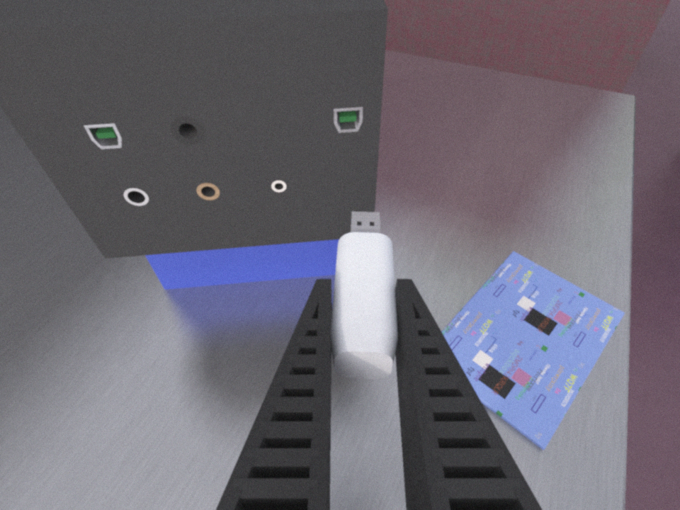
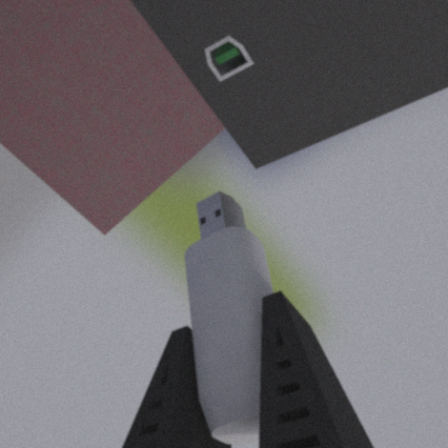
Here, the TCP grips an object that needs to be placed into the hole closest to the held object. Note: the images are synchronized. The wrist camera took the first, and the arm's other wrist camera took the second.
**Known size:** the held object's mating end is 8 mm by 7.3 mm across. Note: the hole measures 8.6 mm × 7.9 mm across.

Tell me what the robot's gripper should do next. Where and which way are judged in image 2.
Swing the object's tail end 11° to the left, pivoting on its tip. Move the object 1.3 mm to the left. Then guide it straight in.
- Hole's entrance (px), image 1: [348, 120]
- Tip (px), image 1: [365, 221]
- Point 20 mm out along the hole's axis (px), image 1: [354, 151]
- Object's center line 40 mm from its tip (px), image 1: [363, 332]
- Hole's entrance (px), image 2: [226, 58]
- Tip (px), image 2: [216, 206]
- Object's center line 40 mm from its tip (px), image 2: [244, 380]
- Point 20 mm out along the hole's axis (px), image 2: [222, 102]
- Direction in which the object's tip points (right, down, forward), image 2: [-0.11, -0.80, 0.59]
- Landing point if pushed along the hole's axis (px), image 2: [231, 57]
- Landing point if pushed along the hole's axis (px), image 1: [345, 119]
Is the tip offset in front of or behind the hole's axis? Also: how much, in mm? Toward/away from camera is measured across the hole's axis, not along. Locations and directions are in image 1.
In front, 0.8 mm
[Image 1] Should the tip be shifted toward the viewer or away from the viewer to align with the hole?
Away
